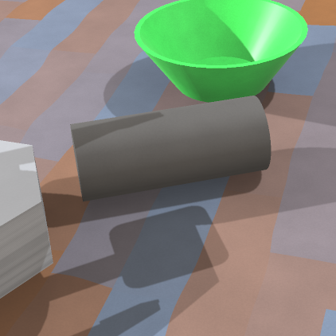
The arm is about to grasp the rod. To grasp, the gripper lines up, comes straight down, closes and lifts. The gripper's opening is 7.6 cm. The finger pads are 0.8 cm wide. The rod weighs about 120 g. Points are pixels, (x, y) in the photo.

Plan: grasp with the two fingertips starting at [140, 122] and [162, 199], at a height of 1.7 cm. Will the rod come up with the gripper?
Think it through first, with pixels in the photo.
Way in: clear.
The fingers overlap it by 2.5 cm from their tips.
Width at the pads: 4.1 cm
Once gripped, the pads press on it head-on.
Weight: about 120 g
Center of mass: [169, 147], 1.1 cm horizontally from the middle of where it's gripped
The pads can hold that.
Answer: Yes
